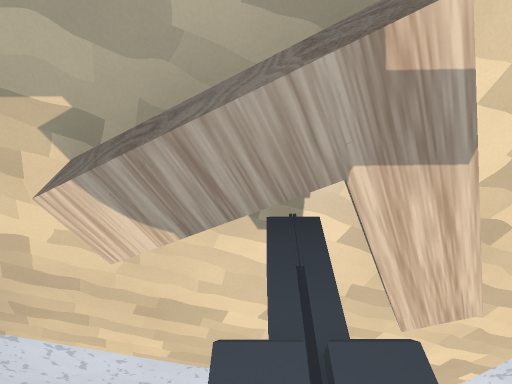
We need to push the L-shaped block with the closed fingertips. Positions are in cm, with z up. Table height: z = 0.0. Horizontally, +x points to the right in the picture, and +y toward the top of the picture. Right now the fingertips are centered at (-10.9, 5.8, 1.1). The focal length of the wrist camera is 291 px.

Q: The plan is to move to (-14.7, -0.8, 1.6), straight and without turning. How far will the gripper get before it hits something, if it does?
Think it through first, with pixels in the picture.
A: Path of the gripper's tip: (290, 239) to (200, 347)
Height above the table: 1.1 cm to 1.6 cm
Nothing is in the way.
Answer: All the way
